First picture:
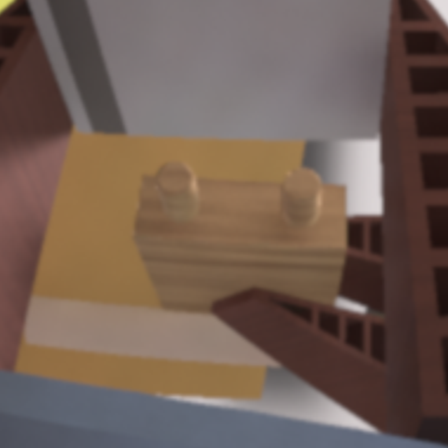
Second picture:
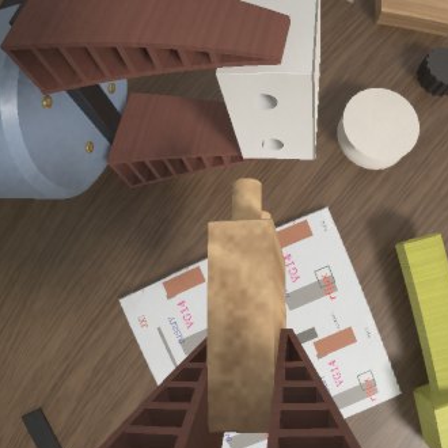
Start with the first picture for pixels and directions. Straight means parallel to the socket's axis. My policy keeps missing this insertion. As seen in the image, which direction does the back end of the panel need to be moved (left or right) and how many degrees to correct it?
Right, 2 degrees

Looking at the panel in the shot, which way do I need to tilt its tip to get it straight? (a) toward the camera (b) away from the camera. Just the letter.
b

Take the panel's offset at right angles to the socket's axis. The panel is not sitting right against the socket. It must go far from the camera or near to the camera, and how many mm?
Far from the camera, by 2 mm.

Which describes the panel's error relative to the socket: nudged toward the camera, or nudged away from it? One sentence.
It's nudged toward the camera.

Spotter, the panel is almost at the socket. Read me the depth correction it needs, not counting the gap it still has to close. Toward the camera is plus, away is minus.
-2 mm
